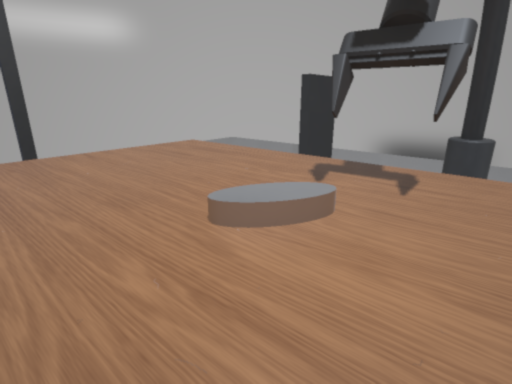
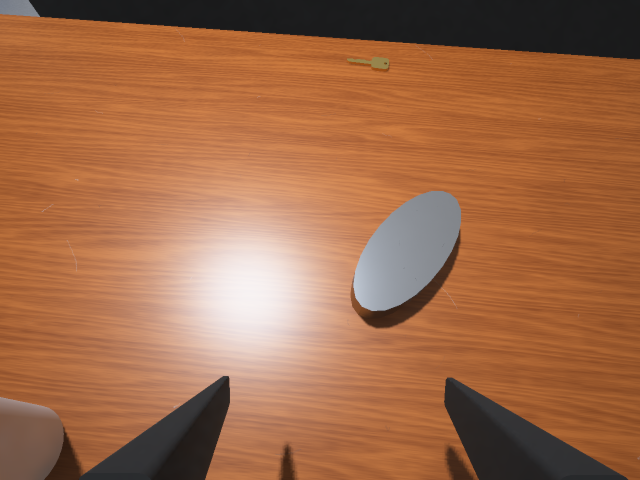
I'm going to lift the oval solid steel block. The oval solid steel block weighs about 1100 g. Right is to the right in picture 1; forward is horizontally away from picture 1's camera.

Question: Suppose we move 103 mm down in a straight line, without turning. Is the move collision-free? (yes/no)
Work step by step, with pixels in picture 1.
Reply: Path of the gripper's tip: [380, 117] to [369, 208]
Height above the table: 90 mm to -14 mm
After 87 mm, a finger hits the table at [331, 189].
Answer: no
